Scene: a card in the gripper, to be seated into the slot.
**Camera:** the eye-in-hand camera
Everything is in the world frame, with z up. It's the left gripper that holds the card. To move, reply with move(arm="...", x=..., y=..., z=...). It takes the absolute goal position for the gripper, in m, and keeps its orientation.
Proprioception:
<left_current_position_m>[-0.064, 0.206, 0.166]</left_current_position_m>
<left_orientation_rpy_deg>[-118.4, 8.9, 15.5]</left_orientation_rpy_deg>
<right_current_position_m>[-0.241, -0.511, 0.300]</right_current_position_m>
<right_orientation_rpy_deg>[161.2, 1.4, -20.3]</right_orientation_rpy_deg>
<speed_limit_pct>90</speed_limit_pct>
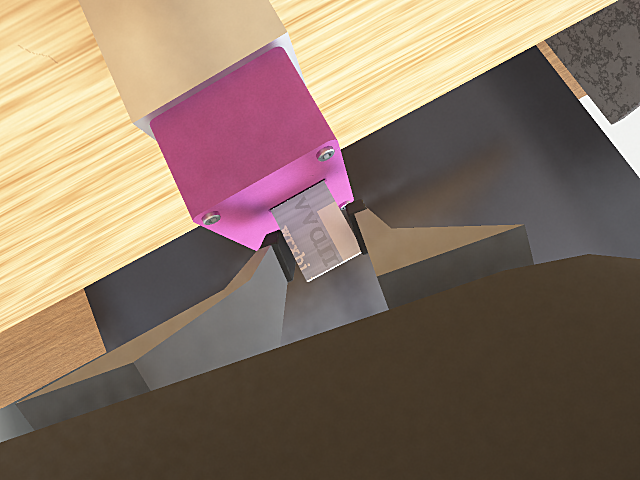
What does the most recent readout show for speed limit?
90%
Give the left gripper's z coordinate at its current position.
0.166
